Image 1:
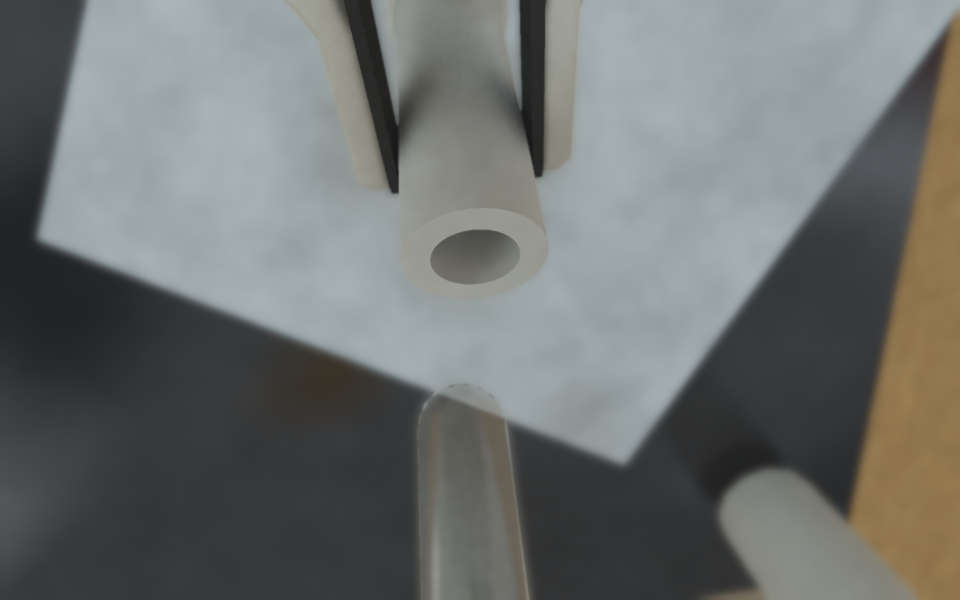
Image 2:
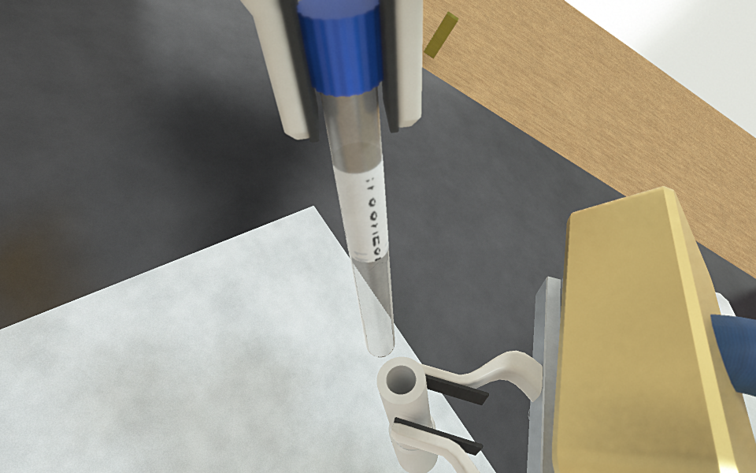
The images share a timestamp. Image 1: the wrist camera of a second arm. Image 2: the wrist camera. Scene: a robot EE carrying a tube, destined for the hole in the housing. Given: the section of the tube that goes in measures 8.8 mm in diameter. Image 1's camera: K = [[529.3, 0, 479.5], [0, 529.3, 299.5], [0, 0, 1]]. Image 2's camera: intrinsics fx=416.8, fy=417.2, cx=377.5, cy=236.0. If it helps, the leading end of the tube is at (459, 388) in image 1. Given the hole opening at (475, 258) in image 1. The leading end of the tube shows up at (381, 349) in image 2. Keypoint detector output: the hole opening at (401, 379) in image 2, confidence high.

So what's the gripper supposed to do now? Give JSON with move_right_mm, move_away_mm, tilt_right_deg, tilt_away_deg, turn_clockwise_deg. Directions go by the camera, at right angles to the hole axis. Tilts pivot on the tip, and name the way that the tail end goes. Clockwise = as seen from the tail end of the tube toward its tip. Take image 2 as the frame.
{"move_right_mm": 3.7, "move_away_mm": -5.5, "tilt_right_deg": -4, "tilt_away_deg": 2, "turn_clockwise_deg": 0}
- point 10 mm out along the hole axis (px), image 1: (485, 343)
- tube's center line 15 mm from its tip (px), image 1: (471, 546)
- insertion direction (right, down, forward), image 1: [-0.10, -0.84, 0.53]
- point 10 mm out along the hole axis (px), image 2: (397, 365)
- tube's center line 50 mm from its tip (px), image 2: (367, 239)
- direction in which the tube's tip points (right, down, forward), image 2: [0.06, 0.67, 0.74]
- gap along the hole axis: 12 mm
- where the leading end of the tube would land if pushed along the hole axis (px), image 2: (385, 366)
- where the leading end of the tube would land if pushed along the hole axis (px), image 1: (451, 292)
